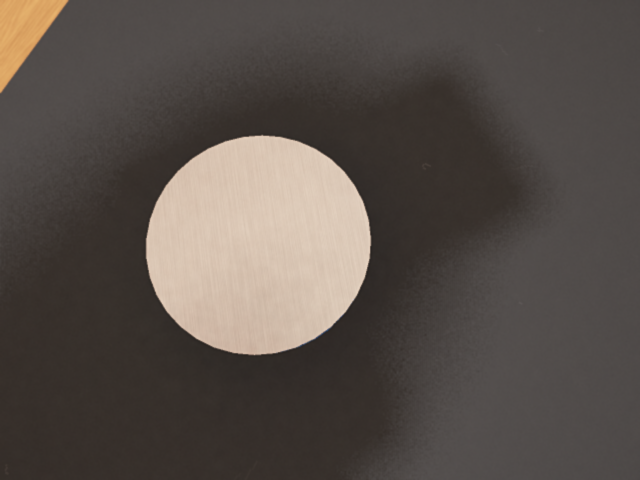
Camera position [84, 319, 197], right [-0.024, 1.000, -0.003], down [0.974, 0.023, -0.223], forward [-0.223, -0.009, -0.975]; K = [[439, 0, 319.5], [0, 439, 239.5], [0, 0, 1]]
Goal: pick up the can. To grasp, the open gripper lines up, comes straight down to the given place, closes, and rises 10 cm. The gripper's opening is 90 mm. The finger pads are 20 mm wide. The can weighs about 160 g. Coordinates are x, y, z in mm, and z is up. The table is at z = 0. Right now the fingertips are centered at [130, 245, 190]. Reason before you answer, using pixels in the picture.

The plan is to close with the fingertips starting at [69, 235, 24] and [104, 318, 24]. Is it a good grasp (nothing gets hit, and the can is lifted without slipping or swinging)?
Open fingertips: [110, 296] and [319, 394]
Their height above the table: 24 mm
Way in: clear.
The fingers overlap it by 11 mm from their tips.
They meet a corner or a slope.
That's too steep for friction to hold.
Answer: No
